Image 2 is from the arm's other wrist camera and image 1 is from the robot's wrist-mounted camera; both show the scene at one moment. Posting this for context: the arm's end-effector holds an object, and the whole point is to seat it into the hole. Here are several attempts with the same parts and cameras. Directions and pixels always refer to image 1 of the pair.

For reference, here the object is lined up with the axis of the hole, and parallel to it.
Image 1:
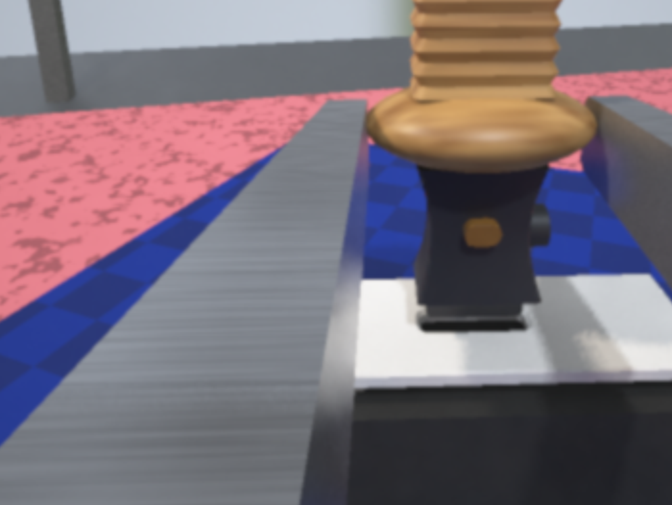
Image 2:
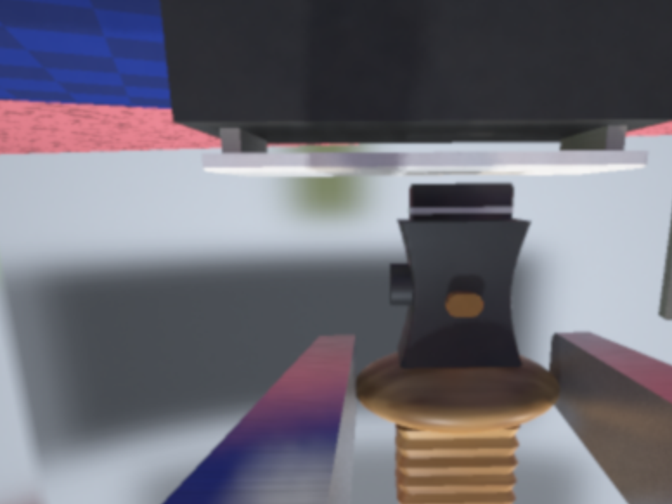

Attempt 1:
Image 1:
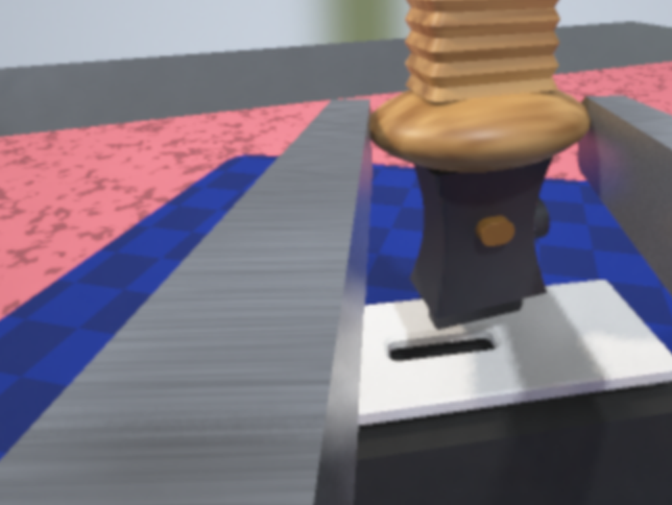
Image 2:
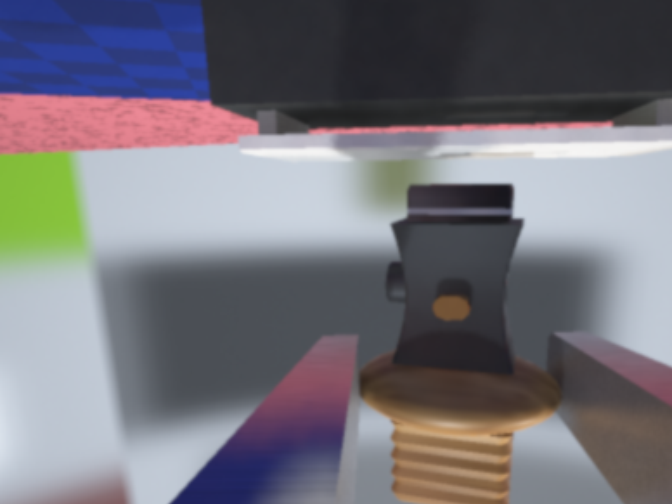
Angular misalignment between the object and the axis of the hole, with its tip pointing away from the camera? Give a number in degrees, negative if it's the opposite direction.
-1
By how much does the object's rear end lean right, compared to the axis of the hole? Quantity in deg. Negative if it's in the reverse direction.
0
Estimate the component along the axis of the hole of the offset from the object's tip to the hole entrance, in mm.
4.9 mm

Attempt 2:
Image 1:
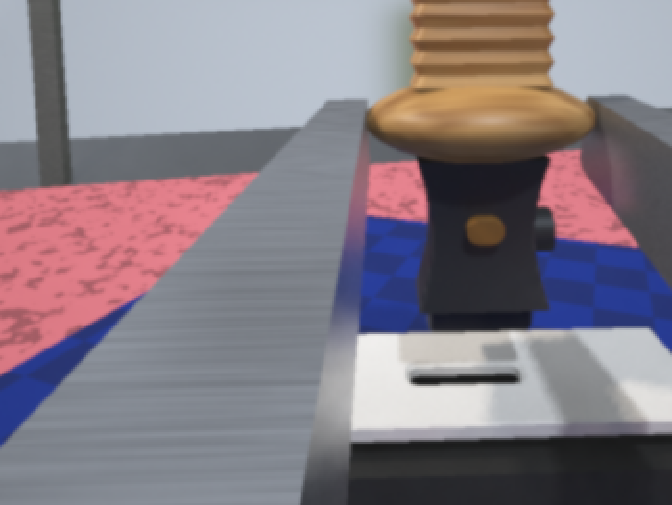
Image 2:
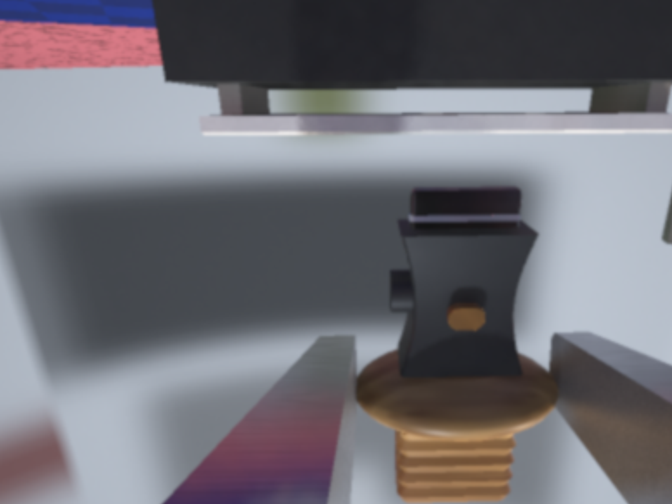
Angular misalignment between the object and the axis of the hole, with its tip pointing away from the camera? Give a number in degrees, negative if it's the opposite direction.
0
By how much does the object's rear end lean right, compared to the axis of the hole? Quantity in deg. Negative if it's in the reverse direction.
0
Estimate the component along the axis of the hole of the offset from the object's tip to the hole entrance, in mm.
9.1 mm

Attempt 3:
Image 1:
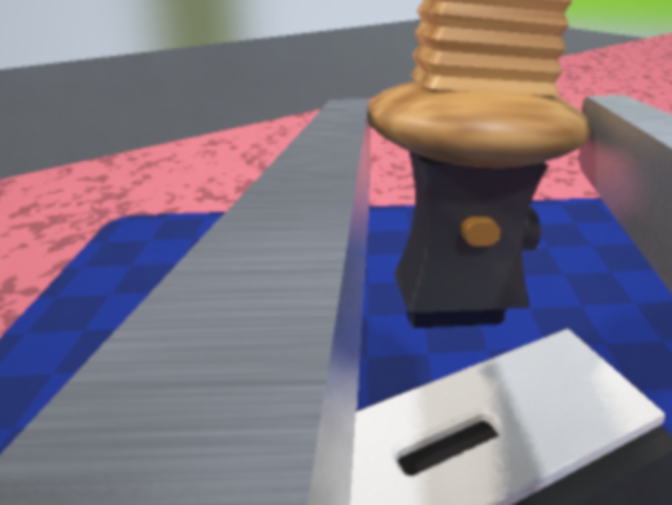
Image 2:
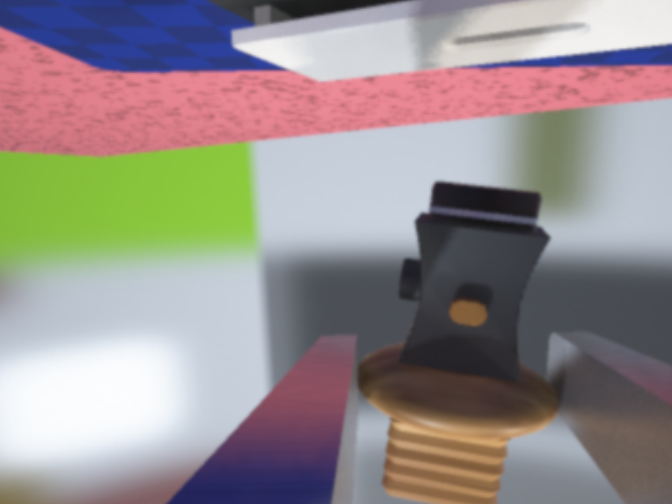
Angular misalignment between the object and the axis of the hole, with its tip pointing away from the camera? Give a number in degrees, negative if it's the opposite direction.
-7
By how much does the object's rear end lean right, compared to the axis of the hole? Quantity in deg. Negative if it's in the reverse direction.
5
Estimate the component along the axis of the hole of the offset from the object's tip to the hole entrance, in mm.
21.5 mm
